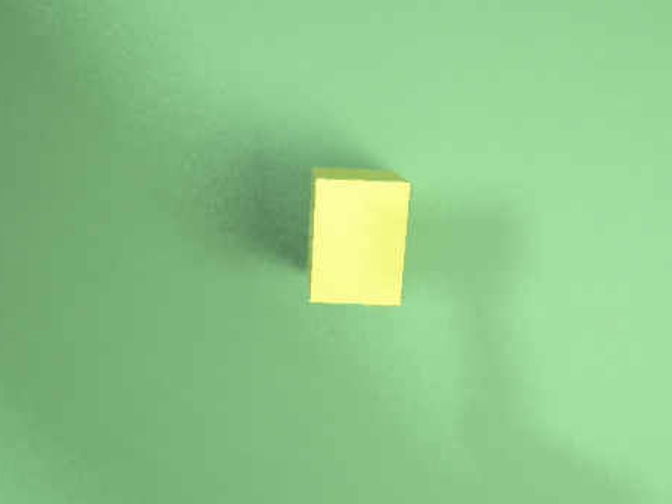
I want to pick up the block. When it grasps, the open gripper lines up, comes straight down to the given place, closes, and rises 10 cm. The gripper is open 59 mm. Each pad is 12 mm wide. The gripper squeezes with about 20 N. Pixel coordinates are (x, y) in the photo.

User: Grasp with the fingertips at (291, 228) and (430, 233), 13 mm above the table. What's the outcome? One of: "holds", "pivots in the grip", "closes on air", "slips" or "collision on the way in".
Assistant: holds
